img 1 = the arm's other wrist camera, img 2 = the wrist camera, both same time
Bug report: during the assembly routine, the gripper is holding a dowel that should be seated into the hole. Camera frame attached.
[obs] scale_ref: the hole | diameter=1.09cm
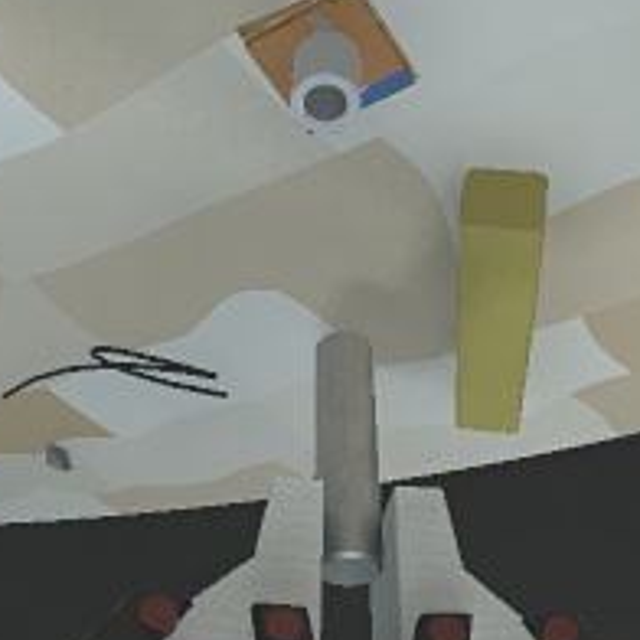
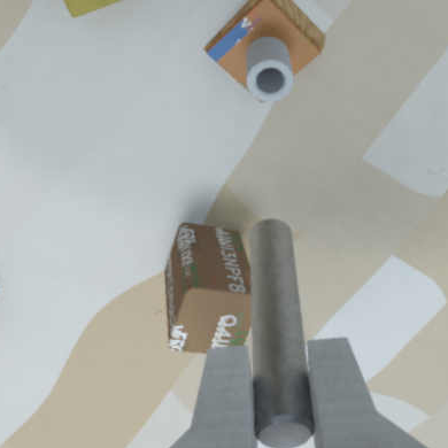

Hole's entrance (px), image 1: (325, 105)
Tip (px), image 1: (343, 347)
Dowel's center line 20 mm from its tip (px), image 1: (345, 436)
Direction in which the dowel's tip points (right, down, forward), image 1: [-0.04, -0.59, 0.81]
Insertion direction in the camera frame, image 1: [-0.02, -0.62, 0.78]
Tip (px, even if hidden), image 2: (270, 232)
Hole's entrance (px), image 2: (270, 81)
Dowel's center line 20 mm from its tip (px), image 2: (275, 304)
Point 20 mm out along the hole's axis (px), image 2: (273, 108)
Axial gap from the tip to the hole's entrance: 78.7 mm
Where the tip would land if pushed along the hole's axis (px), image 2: (258, 82)
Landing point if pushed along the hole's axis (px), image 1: (343, 107)

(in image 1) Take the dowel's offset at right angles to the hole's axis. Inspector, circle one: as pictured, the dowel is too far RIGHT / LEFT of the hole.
Right

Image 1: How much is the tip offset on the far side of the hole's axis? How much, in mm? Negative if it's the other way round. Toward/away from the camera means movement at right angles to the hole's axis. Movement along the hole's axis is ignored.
+0.5

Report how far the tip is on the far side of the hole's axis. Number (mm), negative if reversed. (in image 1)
+0.5

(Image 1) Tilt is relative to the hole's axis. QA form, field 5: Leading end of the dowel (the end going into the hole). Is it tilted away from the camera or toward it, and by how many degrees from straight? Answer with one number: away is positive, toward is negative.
2.1°

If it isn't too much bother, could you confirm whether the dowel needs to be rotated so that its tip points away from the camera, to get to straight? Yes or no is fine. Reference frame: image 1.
No
